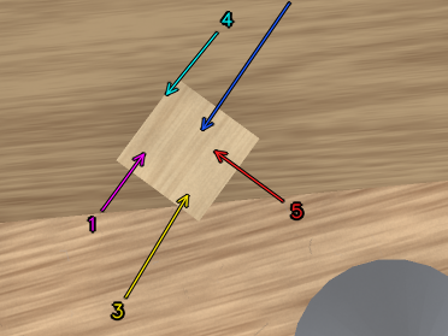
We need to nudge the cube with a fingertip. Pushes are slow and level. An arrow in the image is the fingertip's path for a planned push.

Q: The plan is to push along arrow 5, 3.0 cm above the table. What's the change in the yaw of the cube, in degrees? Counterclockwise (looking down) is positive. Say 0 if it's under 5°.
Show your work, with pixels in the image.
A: The push goes from (282, 201) to (215, 151).
In the image, it goes mostly left.
The center of mass is at (186, 151).
The push's line passes above the center of mass.
Pushing left, above the center of mass, turns it counterclockwise.
Answer: 21
